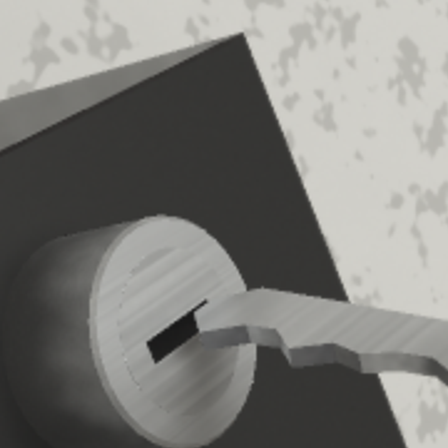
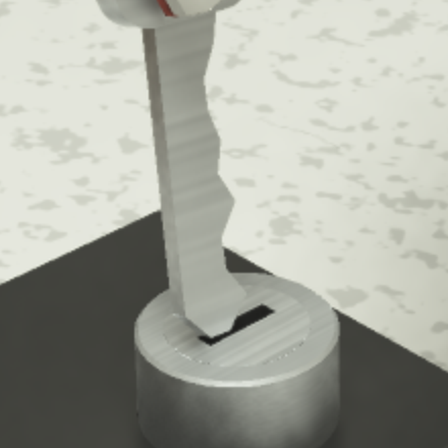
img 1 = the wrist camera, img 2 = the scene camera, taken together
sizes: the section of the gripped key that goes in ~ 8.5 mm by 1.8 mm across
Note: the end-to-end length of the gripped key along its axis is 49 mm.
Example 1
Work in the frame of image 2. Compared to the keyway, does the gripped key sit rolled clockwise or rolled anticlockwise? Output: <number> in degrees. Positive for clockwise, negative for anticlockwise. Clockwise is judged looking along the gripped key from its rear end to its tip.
-3
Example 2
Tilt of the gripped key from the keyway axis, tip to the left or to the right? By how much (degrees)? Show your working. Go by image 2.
Tip at [214, 332]
30 mm back along its center line: [182, 30]
If it were straight, that would be at [205, 57]
The difference has a component of 22.8 px to the left
At about 10.76 px/mm, that's 22.8 / 10.76 = 2.1 mm
Its rear end leans asin(2.1 / 30) = 4° that way, so its tip points to the right
Answer: 4 degrees right
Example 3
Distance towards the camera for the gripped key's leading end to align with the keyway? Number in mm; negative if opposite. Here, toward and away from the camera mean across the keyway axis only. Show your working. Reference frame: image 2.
Image 2: tip at [214, 332], keyway at [236, 325]
Image 1: tip at [206, 314], keyway at [181, 330]
Let g be the gap along the axis, d the offset away from image 2's camera, and s the offset to the right in image 2
s ≈ -2.2 mm
In image 2 it looks -0.6 mm out along the axis: 0.84 g + 0.55 d = -0.6
In image 1 it looks -1.0 mm across the axis (down is positive): 0.93 d - 0.38 s = -1.0
Solving: g = 0.6 mm, d = -2.0 mm
Answer: -2.0
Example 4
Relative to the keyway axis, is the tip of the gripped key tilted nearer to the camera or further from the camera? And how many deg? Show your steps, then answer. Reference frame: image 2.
If it were straight, the gripped key would be seen about 57° from end-on
It's seen about 72° from end-on
Its rear end leans 72 - 57 = 15° further from the camera, so its tip points nearer to the camera
Answer: 15 degrees nearer
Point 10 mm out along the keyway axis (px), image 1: [272, 314]
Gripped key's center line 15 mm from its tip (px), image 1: [343, 340]
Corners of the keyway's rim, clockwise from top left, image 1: [145, 342], [206, 298], [215, 319], [154, 364]
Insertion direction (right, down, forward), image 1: [-0.88, 0.17, 0.45]
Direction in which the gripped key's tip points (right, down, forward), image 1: [-0.87, -0.11, 0.47]
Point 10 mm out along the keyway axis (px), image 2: [234, 237]
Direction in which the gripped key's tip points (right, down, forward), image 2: [0.09, 0.97, 0.21]
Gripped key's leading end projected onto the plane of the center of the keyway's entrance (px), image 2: [214, 337]
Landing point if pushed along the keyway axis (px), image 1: [201, 315]
